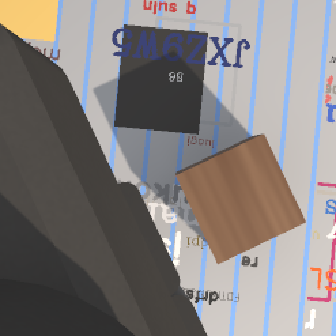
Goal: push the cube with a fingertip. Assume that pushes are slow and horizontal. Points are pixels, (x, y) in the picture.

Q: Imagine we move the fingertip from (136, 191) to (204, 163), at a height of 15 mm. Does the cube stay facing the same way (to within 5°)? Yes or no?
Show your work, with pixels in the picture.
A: In the picture, it goes mostly right.
The center of mass is at (236, 195).
The push's line passes above the center of mass.
Pushing right, above the center of mass, turns it clockwise.
Answer: No
